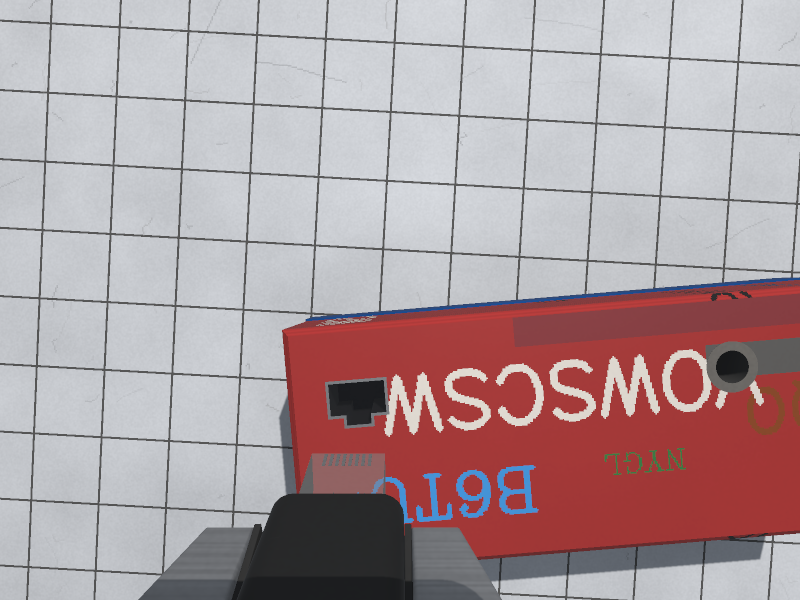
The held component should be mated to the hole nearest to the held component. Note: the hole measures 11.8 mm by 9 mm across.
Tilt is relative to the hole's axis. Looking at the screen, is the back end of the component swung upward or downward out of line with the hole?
downward

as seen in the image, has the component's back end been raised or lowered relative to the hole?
it's been lowered.

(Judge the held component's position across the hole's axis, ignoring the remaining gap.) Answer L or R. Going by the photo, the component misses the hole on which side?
R

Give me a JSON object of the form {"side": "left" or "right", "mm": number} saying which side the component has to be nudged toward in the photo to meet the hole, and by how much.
{"side": "left", "mm": 0.9}

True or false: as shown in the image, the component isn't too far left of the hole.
True

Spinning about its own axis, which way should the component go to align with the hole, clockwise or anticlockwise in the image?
It should go anticlockwise.

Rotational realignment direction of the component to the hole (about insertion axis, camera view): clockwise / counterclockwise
counterclockwise

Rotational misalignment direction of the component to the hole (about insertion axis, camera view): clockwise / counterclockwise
clockwise

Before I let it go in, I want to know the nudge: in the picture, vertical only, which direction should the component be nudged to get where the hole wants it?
Up

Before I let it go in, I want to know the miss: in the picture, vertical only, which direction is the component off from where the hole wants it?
Down
